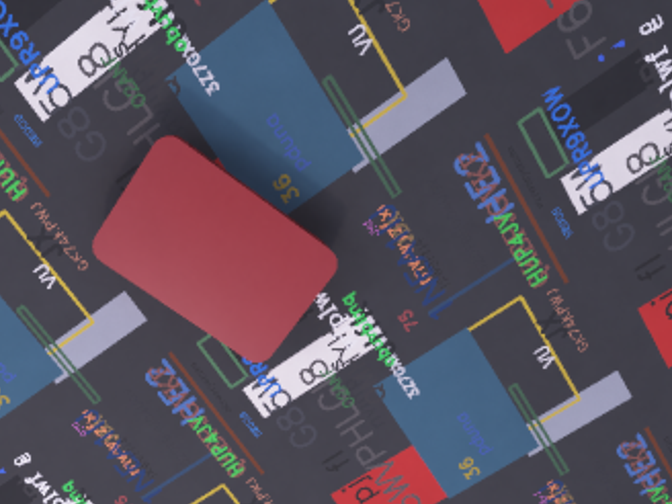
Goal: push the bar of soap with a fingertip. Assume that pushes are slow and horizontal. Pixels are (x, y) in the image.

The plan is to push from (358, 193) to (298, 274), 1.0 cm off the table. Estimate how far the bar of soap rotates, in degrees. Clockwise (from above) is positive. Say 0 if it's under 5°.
20
